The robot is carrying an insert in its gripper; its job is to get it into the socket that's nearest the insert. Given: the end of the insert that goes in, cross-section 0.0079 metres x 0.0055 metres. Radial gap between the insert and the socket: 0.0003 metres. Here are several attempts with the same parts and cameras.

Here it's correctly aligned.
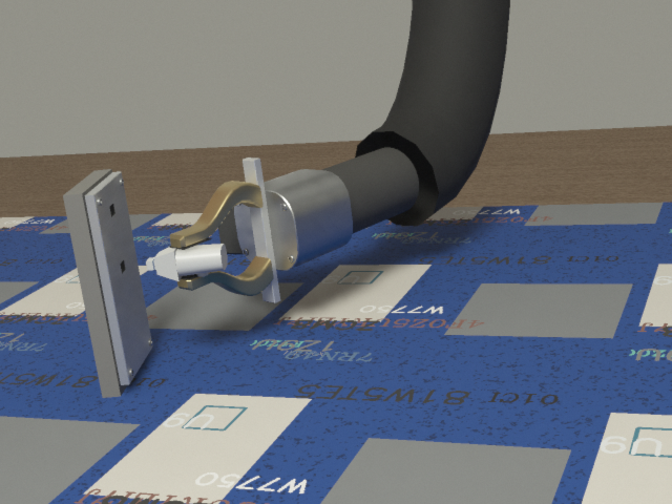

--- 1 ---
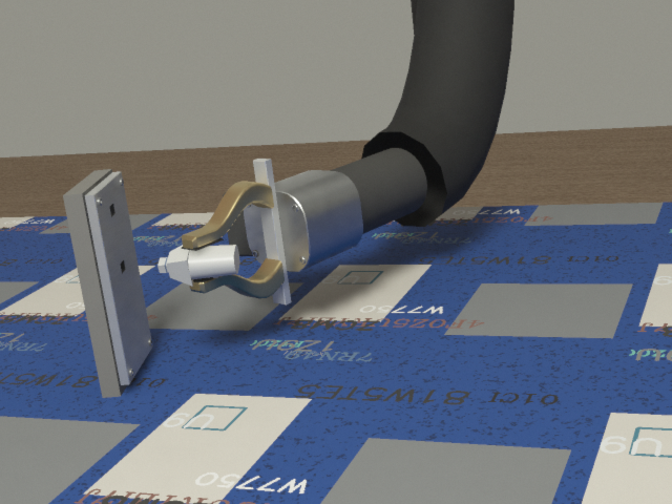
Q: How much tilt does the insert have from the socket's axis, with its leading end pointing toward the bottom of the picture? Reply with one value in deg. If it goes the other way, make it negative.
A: -0.9
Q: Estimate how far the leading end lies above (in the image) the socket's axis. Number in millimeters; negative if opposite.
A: -1.5
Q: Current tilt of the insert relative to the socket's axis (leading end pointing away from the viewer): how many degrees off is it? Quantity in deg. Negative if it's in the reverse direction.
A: -0.3
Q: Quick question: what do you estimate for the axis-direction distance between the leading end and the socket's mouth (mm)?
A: 24.1 mm
